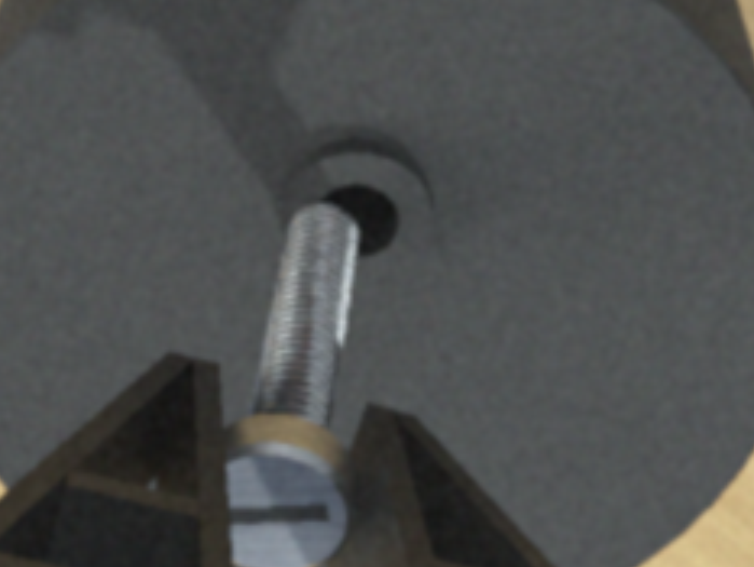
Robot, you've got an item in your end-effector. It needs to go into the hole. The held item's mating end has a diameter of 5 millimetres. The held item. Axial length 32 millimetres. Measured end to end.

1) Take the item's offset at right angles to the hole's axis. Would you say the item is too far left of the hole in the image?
Yes

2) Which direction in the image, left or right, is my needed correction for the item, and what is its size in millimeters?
Right, 2 mm

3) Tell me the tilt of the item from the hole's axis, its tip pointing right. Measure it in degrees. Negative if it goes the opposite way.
+3

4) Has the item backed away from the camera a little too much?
Yes

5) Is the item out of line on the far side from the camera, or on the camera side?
On the far side from the camera, 1 mm.
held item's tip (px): (323, 232)
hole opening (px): (356, 221)
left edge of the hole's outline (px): (313, 219)
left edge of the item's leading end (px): (289, 230)
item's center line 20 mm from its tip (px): (294, 393)
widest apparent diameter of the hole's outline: 86 px
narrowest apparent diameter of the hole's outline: 74 px
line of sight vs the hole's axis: 31°
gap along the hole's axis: 0.0 cm
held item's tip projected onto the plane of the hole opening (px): (323, 230)
